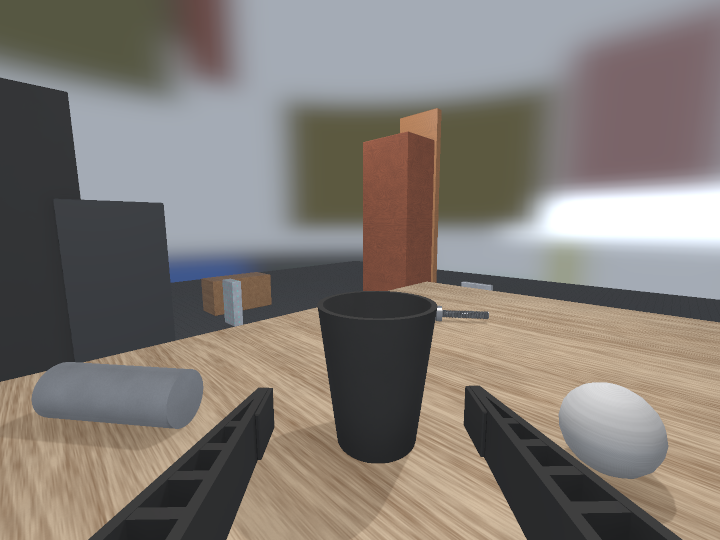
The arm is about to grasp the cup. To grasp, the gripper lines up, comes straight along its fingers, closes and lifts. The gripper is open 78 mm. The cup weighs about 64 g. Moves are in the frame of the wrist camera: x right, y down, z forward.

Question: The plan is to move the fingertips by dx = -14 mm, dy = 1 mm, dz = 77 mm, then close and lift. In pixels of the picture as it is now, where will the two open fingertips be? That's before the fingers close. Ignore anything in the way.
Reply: (283, 357) and (404, 356)

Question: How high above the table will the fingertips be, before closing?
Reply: 57 mm

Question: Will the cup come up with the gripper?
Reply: No.
